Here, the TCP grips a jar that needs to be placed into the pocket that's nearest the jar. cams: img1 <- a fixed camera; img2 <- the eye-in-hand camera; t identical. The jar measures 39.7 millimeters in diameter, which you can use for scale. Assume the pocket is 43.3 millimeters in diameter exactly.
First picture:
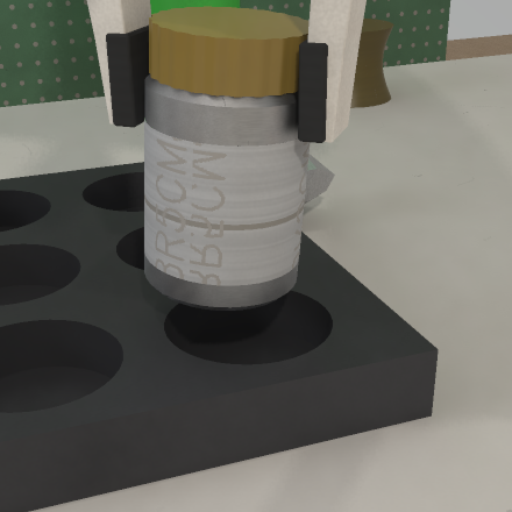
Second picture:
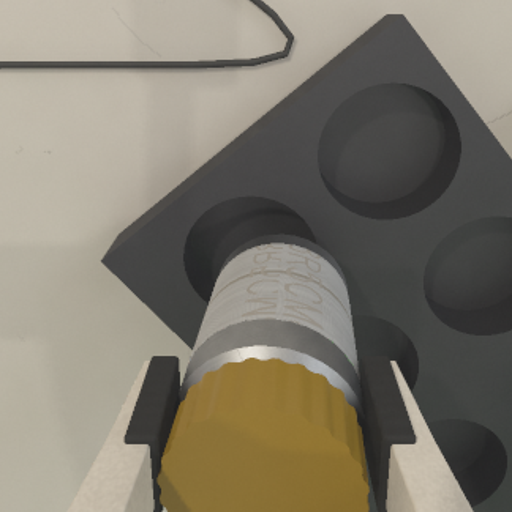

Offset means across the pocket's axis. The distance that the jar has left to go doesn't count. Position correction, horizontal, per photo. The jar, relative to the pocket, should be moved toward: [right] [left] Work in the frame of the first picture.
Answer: Right
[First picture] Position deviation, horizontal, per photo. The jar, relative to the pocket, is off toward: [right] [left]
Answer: Left
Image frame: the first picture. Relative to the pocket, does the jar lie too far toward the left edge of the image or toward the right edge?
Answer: It lies too far toward the left edge.
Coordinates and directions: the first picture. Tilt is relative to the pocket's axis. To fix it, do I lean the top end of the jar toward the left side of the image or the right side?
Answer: Left side
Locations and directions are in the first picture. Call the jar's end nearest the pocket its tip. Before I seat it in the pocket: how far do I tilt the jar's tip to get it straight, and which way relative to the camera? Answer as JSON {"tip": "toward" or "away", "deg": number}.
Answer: {"tip": "toward", "deg": 2}
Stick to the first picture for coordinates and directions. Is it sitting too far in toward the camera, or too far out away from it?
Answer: Too far out away from it
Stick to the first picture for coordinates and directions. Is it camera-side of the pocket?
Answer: No.
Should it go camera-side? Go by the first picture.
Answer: Yes.
